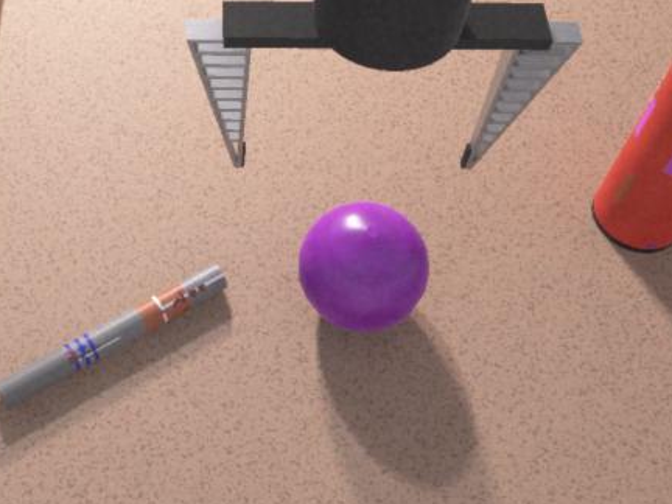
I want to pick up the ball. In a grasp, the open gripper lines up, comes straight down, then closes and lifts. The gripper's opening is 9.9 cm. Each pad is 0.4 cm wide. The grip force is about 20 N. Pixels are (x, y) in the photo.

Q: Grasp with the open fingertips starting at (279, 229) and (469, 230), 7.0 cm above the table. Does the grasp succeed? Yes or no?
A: No
